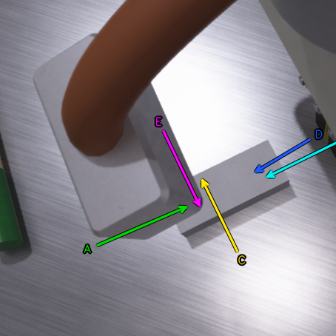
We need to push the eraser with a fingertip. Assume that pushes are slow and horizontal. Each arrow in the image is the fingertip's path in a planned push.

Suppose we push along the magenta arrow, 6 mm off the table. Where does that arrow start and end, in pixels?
From (163, 131) to (199, 205)

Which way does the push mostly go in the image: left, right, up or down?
down

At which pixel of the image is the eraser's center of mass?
(226, 188)

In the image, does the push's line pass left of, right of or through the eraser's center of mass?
Left of it

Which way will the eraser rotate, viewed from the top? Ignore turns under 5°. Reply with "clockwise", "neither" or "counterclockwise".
counterclockwise
